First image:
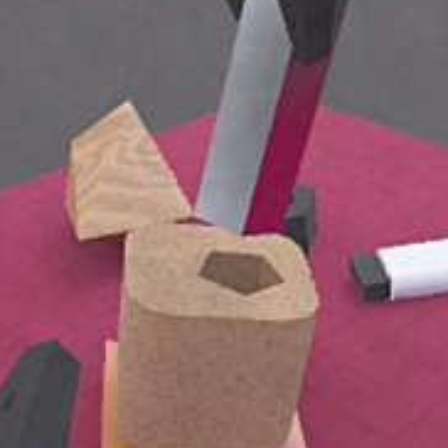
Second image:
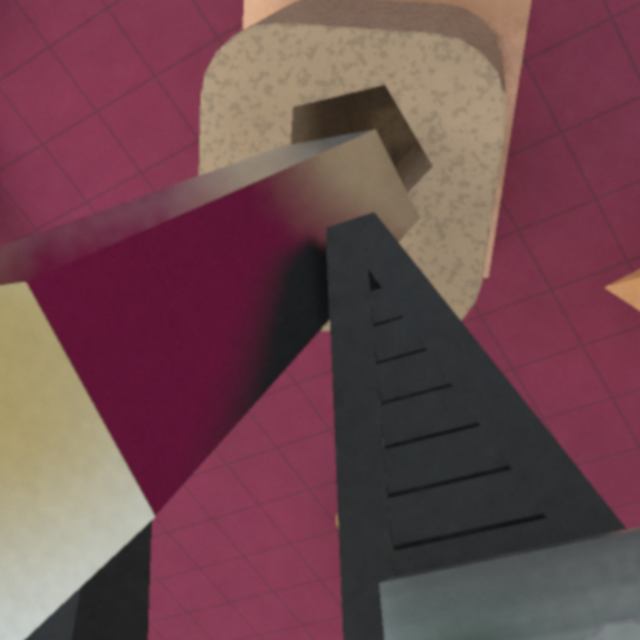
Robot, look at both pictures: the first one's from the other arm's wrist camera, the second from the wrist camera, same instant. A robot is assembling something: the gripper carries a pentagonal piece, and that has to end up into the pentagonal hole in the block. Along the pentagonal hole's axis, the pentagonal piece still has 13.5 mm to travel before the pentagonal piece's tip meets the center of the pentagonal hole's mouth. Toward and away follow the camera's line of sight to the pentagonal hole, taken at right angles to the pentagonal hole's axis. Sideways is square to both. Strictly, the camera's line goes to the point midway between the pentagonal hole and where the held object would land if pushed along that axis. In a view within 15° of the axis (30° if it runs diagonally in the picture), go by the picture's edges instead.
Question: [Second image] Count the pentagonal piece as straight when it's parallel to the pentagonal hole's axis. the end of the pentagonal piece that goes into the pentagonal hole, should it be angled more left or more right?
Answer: left
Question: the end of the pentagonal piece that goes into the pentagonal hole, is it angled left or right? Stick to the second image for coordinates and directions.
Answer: right
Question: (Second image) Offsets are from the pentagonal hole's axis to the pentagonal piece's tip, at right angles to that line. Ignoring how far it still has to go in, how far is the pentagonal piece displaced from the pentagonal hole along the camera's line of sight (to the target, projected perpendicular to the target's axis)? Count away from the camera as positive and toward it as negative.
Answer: +2.6 mm
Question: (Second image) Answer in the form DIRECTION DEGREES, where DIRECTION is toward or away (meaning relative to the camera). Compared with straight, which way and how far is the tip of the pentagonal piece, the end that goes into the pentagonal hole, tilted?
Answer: away 4
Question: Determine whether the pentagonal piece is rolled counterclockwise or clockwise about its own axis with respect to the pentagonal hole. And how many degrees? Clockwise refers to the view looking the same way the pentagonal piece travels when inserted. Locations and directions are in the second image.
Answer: 2° clockwise
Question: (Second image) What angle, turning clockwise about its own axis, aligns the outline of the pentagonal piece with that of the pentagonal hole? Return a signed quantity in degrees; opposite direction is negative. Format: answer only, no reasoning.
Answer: -2
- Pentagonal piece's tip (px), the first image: [236, 219]
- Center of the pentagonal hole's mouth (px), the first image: [240, 271]
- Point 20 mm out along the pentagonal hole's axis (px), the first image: [252, 194]
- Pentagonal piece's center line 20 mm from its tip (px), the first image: [258, 135]
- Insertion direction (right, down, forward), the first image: [-0.17, 0.83, 0.53]
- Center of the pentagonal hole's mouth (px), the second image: [352, 158]
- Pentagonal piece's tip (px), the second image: [338, 204]
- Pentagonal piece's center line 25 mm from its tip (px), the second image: [287, 239]
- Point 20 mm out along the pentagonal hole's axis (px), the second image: [333, 197]
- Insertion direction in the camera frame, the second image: [0.23, -0.40, 0.89]
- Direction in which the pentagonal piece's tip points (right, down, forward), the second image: [0.32, -0.27, 0.91]
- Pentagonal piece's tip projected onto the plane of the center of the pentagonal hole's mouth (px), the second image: [350, 178]
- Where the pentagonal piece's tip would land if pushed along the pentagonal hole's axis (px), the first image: [228, 270]
